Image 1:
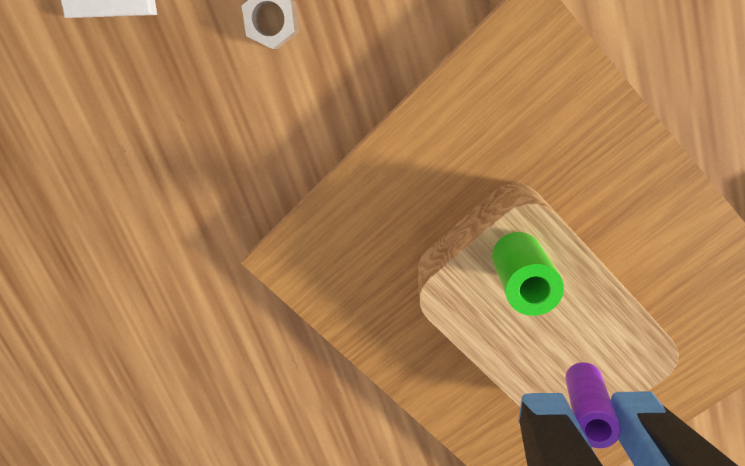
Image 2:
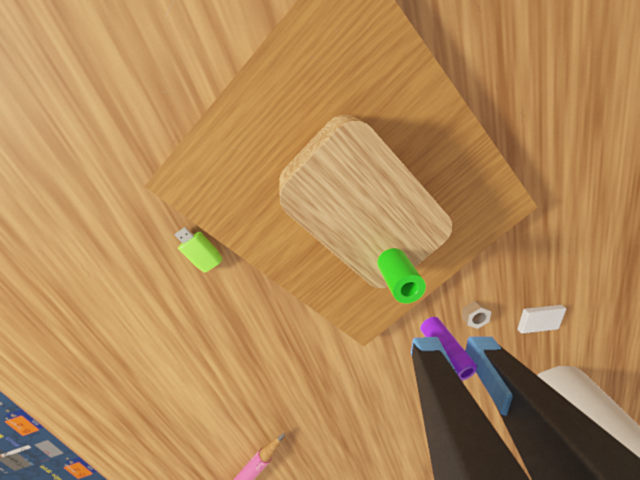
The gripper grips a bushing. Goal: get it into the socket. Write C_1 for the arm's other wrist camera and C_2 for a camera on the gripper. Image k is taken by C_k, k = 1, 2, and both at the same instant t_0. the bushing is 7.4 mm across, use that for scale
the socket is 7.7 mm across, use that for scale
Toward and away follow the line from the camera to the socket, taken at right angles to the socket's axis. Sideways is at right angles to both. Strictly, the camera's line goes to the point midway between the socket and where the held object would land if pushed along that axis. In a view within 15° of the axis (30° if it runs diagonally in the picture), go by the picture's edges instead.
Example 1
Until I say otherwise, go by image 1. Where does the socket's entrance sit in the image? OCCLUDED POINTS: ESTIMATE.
(534, 290)
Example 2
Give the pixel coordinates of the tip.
(583, 378)
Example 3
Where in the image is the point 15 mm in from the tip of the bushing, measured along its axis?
(594, 416)
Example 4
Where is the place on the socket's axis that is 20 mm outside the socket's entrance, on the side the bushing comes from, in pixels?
(554, 328)
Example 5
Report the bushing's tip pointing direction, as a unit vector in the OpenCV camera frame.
[0.24, -0.21, 0.95]
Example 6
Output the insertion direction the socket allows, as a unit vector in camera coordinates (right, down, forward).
[0.06, -0.33, 0.94]
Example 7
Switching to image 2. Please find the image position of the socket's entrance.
(409, 289)
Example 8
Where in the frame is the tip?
(430, 324)
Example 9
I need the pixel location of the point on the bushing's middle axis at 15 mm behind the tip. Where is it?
(457, 359)
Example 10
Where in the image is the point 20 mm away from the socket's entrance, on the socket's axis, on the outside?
(428, 319)
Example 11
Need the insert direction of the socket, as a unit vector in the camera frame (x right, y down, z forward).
[-0.12, -0.44, 0.89]
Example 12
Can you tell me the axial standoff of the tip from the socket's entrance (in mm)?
29.7 mm
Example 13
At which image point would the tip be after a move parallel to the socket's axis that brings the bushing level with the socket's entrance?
(401, 277)
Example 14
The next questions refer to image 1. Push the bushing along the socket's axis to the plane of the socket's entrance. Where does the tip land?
(549, 312)
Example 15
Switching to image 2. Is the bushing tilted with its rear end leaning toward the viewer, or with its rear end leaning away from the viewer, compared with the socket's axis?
away
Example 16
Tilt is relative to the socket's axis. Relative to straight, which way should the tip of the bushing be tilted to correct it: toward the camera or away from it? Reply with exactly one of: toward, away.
away
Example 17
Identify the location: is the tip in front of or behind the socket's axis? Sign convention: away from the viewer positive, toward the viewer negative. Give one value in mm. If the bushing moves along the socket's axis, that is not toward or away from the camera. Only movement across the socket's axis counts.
-7.8
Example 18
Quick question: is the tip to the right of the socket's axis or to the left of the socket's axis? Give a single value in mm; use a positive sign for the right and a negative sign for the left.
-0.3
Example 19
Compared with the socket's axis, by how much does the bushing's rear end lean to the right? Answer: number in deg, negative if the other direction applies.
5
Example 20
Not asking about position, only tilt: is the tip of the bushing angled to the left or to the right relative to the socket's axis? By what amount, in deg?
left, 5 degrees
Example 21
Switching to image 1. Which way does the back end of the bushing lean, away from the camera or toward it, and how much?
Toward the camera, 11 degrees.
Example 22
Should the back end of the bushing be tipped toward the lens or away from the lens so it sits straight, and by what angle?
Away from the lens, 11°
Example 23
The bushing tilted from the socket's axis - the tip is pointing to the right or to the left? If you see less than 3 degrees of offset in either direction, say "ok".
right
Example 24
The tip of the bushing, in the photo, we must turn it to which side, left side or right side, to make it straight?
left
